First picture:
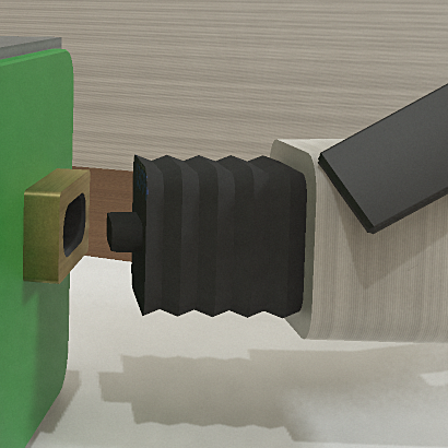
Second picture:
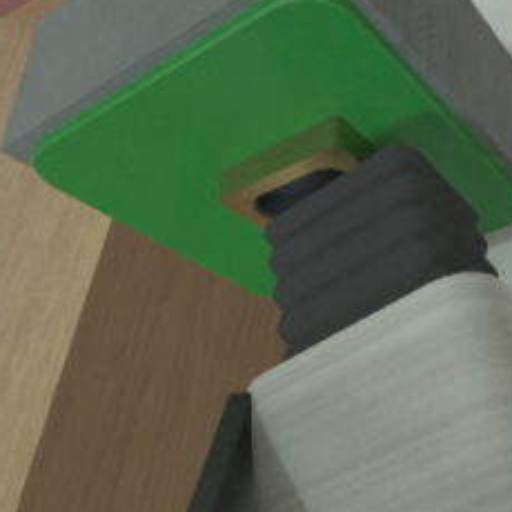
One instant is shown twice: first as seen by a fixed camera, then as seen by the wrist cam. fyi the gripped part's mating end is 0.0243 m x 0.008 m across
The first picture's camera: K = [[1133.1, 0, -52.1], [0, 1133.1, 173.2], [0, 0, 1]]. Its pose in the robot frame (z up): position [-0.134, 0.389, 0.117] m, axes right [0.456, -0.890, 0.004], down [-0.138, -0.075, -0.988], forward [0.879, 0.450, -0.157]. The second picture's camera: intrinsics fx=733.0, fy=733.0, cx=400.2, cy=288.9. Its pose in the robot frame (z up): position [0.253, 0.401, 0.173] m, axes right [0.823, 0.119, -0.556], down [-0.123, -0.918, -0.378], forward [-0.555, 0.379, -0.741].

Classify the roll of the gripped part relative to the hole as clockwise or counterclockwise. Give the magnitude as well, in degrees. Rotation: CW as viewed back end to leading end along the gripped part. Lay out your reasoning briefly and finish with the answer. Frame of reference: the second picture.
Across its leading end, its midline runs from (331, 226) to (407, 179)
Matched to the hole, that would run from (332, 226) to (407, 178)
So it's rolled about 2° clockwise
So: 2° clockwise

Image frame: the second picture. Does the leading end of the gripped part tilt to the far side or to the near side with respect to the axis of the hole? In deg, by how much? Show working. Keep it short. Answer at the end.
If it were straight, the gripped part would be seen about 56° from end-on
It's seen about 48° from end-on
Its back end leans 56 - 48 = 8° to the near side, so its leading end points to the far side
So: 8° to the far side

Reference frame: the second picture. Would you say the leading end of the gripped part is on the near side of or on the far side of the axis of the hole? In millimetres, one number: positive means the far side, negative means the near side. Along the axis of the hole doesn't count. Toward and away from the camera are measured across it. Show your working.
The second picture: leading end at (368, 203), hole at (304, 196)
The first picture: leading end at (109, 231), hole at (75, 224)
Let g be the gap along the axis, d the offset away from the second picture's camera, and s the offset to the right in the second picture
s ≈ 15.9 mm
In the second picture it looks 0.7 mm out along the axis: 0.82 g + 0.57 d - 0.03 s = 0.7
In the first picture it looks 1.4 mm across the axis (down is positive): 0.89 d + 0.46 s = 1.4
Solving: g = 6.1 mm, d = -6.6 mm
So: -6.6

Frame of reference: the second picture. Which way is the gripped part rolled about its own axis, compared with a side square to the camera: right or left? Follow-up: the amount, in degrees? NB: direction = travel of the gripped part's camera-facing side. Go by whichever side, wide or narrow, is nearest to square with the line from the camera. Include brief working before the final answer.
Across its leading end, its midline runs from (331, 226) to (407, 179)
Square to the camera, that would run from (322, 214) to (414, 192)
So it's rolled about 25° left
So: 25° left

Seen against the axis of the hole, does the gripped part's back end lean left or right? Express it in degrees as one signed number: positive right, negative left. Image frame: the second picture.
10

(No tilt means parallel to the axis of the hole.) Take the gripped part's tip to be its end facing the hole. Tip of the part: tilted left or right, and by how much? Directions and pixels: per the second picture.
Left by 10°

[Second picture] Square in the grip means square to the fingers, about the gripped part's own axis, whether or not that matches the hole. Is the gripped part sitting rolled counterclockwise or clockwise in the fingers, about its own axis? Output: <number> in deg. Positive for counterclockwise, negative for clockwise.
29

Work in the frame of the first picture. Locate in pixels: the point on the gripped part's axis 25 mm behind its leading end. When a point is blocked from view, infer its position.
(203, 232)

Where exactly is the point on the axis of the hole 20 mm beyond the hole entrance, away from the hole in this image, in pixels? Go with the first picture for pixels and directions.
(153, 229)

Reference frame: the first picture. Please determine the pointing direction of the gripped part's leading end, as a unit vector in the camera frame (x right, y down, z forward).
[-1.00, -0.01, 0.08]

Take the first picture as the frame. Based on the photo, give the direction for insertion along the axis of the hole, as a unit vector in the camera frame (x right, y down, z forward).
[-0.95, -0.05, 0.30]

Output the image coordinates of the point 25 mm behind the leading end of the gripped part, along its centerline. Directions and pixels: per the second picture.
(388, 285)

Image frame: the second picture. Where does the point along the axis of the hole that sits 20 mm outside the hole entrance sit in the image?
(300, 265)

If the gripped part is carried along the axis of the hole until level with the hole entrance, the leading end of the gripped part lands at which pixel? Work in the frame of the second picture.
(368, 182)

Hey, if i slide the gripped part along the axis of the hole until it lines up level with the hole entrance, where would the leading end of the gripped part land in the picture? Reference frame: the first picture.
(86, 229)

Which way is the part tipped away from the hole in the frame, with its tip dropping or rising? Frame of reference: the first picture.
dropping

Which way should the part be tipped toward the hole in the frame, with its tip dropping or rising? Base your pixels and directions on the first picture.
rising

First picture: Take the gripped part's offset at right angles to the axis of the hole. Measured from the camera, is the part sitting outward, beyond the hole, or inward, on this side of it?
Outward

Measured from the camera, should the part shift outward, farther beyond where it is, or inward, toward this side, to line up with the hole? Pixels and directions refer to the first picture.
Inward
